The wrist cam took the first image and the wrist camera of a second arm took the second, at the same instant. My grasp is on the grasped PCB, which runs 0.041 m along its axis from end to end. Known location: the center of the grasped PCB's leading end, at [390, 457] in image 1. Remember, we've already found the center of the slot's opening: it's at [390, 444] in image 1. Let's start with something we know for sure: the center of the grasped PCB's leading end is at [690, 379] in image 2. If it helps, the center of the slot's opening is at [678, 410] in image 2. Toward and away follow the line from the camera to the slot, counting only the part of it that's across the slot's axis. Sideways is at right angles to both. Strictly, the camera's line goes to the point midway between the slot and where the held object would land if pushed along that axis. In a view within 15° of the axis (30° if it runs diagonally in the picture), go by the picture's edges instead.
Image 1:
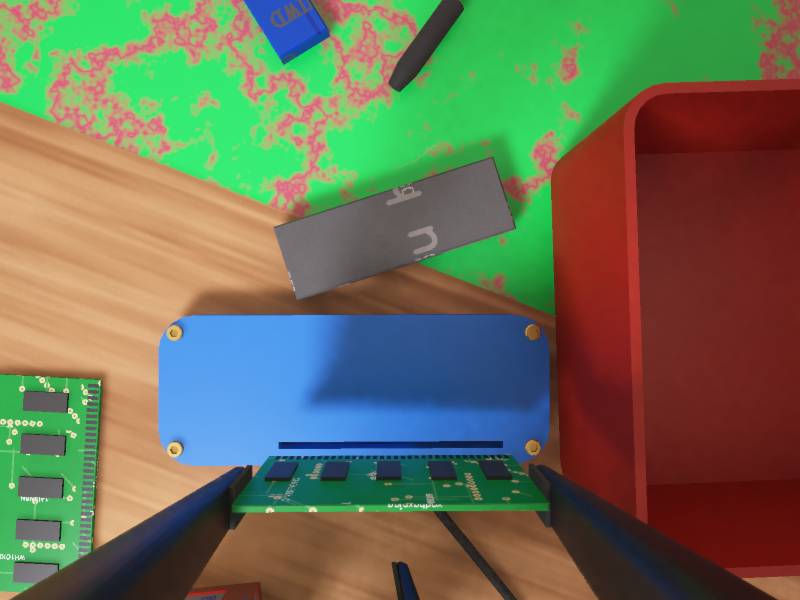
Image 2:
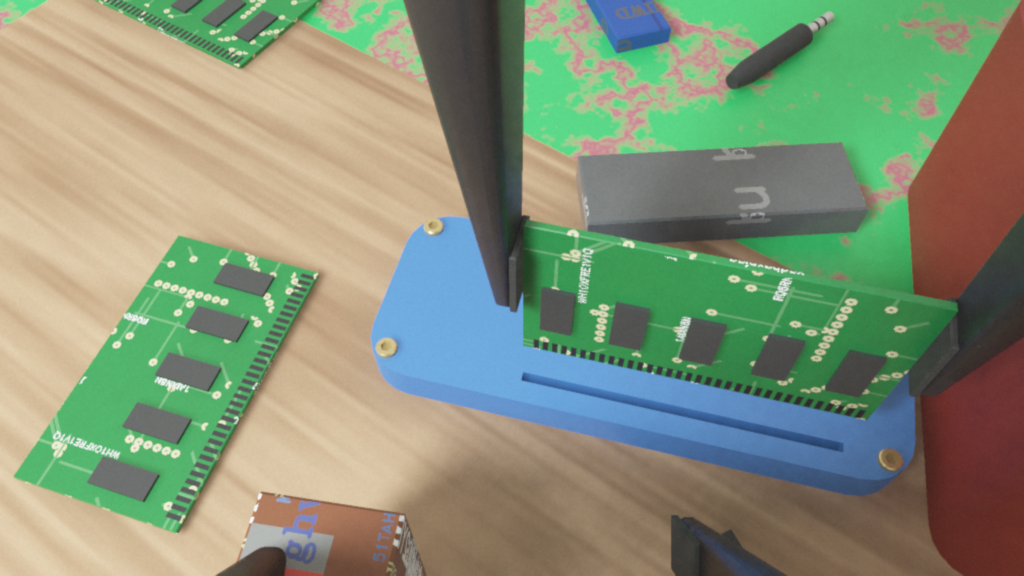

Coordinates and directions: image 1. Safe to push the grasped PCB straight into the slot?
Yes. It's lined up and straight, so push it straight in.
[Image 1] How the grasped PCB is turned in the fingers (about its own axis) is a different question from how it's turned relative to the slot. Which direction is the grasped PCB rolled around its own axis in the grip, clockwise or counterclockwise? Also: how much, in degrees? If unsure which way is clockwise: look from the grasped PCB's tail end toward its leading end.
0°
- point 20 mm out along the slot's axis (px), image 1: [390, 462]
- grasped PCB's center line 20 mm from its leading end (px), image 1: [390, 478]
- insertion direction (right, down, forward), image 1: [-0.02, 0.00, 1.00]
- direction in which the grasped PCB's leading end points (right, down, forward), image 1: [-0.02, 0.00, 1.00]
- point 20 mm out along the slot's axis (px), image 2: [694, 368]
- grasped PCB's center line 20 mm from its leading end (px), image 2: [708, 329]
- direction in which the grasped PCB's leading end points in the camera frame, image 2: [0.01, 0.56, 0.83]
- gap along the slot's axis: 15.2 mm
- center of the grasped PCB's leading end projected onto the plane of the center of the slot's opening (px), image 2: [678, 410]
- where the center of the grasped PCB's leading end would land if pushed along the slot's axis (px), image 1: [390, 444]
